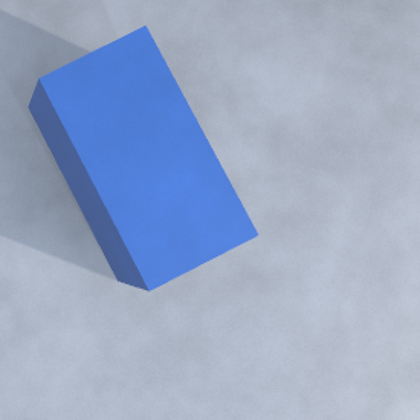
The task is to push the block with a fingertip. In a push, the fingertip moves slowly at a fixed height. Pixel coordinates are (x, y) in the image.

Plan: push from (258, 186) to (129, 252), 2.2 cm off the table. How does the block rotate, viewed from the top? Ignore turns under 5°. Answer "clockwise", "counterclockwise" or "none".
clockwise

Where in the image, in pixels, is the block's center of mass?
(130, 164)

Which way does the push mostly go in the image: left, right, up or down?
left
